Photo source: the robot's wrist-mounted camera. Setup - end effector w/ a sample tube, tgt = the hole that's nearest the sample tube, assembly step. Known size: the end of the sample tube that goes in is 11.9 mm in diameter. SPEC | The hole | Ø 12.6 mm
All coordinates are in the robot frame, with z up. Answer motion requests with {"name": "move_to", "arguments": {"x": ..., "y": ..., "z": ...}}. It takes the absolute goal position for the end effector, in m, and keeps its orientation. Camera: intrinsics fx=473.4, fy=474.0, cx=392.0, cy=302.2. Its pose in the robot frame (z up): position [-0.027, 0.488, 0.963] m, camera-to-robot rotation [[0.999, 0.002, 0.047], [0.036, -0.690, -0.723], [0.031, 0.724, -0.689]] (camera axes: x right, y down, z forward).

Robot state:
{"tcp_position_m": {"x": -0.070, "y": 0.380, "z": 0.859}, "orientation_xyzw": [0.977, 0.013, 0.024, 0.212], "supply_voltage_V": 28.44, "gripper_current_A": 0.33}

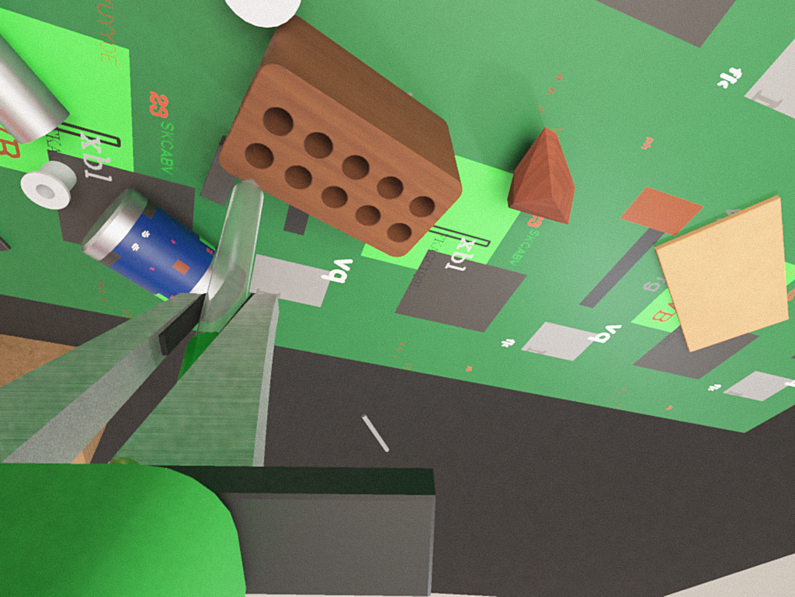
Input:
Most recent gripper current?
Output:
0.33 A
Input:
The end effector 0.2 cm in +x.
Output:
{"name": "move_to", "arguments": {"x": -0.068, "y": 0.380, "z": 0.859}}
